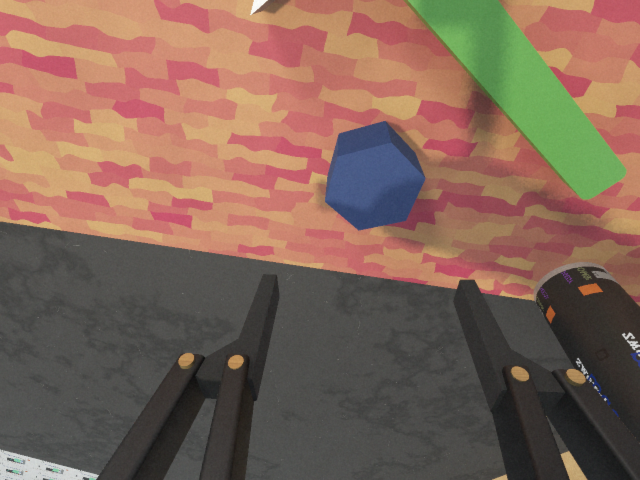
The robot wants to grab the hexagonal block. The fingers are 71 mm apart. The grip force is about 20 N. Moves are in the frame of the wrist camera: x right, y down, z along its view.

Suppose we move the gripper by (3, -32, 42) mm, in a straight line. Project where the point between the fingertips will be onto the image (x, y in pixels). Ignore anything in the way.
(361, 216)

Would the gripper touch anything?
No
